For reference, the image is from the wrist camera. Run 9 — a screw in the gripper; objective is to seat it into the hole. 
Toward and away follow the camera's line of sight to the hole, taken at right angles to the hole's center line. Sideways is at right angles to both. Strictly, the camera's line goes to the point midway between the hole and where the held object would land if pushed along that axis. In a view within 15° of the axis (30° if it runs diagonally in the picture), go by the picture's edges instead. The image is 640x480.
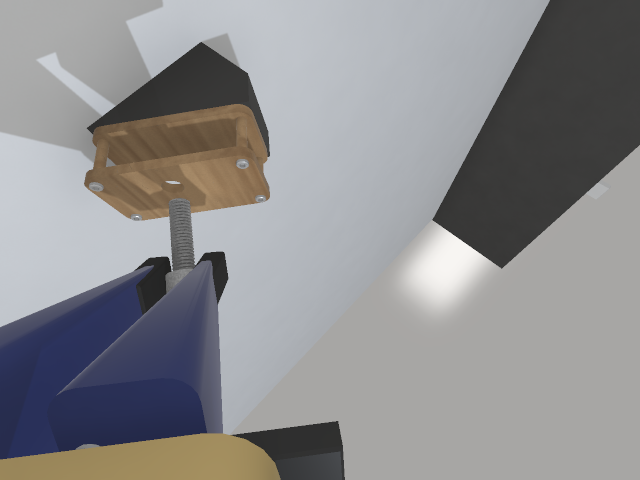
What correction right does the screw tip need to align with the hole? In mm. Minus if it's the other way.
-3.4
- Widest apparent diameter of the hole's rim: 24 px
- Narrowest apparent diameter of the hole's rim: 12 px
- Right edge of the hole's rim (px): (184, 188)
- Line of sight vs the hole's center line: 57.8°
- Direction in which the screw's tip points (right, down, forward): [-0.20, -0.92, 0.33]
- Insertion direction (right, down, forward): [-0.11, -0.91, 0.40]
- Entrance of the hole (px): (172, 187)

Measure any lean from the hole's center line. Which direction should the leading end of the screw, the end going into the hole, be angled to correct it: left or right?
right
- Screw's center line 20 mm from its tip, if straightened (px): (177, 240)
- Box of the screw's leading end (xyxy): [168, 197, 190, 207]

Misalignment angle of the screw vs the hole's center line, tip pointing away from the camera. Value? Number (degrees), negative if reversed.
-1.7
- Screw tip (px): (179, 202)
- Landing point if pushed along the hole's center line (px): (180, 186)
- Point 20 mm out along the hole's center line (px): (170, 223)
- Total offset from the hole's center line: 3.6 mm
